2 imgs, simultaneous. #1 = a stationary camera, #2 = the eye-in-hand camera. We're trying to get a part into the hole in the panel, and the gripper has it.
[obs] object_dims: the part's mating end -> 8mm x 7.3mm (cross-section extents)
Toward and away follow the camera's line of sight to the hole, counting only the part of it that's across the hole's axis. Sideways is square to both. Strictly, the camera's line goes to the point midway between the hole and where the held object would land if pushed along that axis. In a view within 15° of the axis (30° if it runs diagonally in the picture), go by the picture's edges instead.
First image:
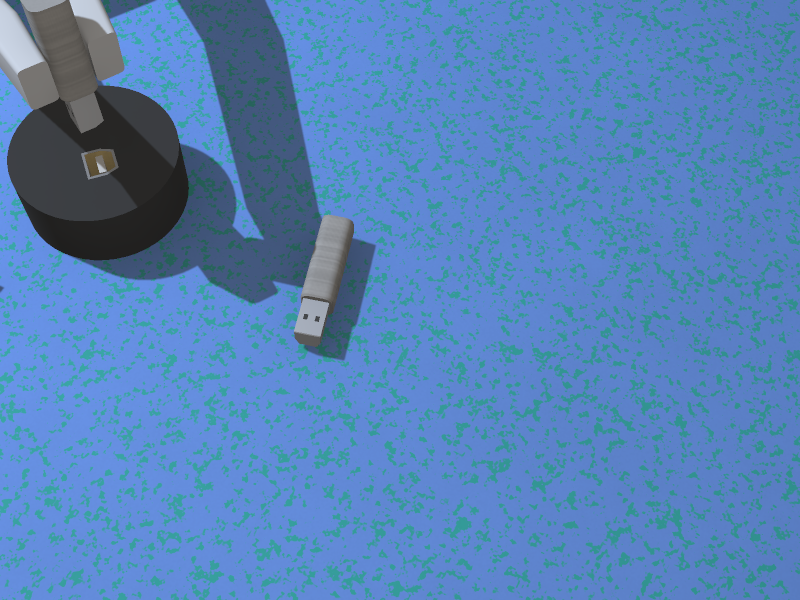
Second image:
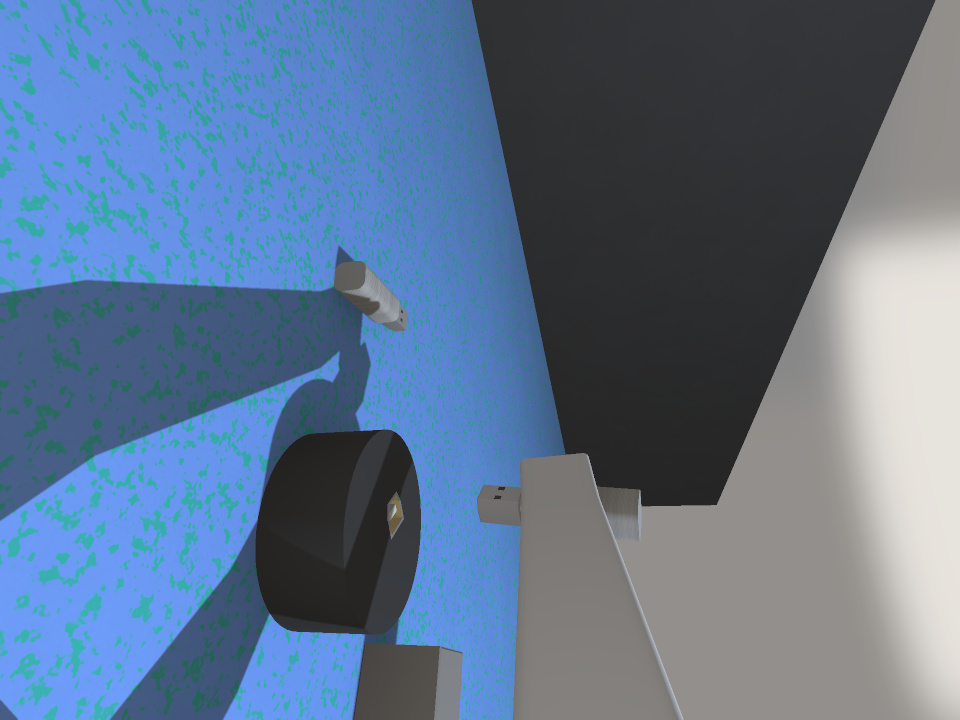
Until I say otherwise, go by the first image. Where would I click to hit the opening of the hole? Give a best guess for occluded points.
(100, 162)

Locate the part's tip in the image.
(88, 120)

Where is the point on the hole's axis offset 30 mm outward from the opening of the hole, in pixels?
(77, 97)

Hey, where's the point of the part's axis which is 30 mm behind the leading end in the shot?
(57, 34)

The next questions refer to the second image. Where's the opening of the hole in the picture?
(394, 513)

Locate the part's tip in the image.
(482, 501)

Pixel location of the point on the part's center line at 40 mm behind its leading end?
(633, 514)

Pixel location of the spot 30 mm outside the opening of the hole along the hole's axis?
(500, 511)

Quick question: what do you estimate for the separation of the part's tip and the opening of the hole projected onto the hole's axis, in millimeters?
24.3 mm

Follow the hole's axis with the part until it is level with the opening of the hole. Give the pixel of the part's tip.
(399, 503)

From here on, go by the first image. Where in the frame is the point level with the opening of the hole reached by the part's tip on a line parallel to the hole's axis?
(105, 171)

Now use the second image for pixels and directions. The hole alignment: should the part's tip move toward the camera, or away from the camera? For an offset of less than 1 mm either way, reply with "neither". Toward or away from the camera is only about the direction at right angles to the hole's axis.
Toward

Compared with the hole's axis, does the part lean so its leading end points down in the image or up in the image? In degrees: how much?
Up, 6°

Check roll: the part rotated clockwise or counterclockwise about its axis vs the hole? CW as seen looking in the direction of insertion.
Counterclockwise

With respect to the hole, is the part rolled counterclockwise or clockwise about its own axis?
Counterclockwise

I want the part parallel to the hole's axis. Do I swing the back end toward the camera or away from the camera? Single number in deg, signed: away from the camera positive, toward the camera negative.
8

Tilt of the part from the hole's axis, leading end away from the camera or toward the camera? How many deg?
Away, 8°

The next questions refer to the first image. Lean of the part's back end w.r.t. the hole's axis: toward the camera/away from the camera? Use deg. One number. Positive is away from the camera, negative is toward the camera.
10

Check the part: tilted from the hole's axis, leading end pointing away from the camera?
No
